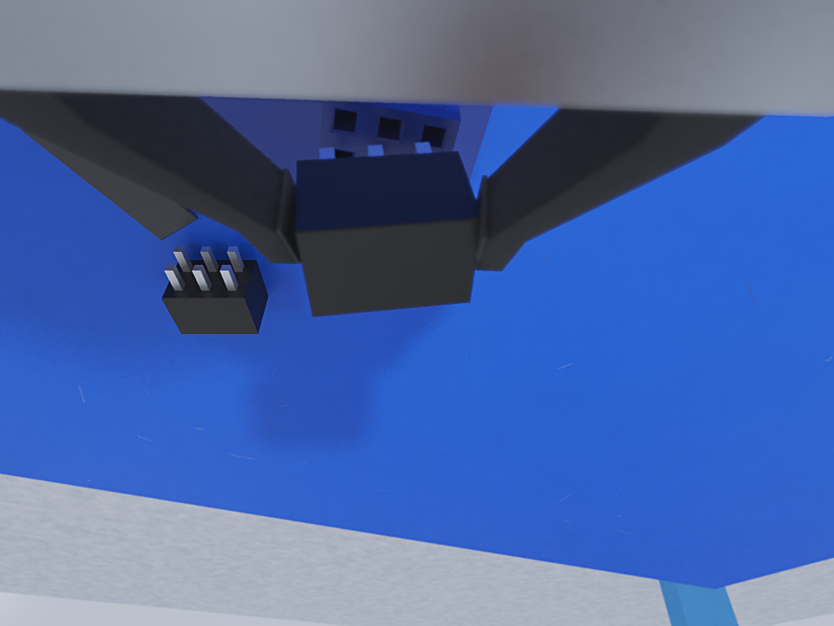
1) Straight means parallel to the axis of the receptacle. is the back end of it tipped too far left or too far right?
right
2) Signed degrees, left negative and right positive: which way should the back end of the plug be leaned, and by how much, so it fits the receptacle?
-8°
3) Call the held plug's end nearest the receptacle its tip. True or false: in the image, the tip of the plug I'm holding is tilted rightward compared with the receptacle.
False
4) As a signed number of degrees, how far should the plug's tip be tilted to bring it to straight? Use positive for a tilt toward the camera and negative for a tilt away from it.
+2°
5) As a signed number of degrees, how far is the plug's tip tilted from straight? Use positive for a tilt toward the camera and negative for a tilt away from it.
-2°
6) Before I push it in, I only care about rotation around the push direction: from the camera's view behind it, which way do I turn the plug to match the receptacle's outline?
Clockwise
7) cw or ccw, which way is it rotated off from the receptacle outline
ccw
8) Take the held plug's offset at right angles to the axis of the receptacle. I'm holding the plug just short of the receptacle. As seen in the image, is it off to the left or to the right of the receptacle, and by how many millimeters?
To the left, 2.2 mm
